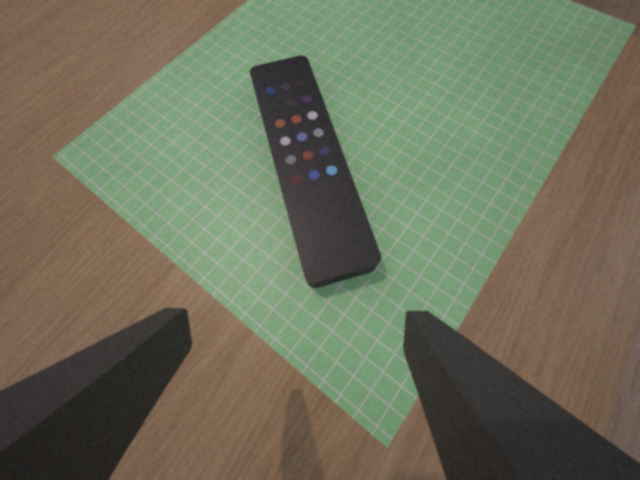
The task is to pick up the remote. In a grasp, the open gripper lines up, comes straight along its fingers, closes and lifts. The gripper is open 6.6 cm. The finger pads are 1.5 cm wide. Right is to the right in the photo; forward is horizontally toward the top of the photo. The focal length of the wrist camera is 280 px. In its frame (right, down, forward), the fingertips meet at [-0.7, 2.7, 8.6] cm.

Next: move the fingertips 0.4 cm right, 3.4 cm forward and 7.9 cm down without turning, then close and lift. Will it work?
No.

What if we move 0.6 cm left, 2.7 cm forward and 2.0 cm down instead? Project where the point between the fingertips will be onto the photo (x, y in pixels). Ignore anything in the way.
[287, 260]

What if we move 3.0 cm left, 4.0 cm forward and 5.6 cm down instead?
[254, 255]
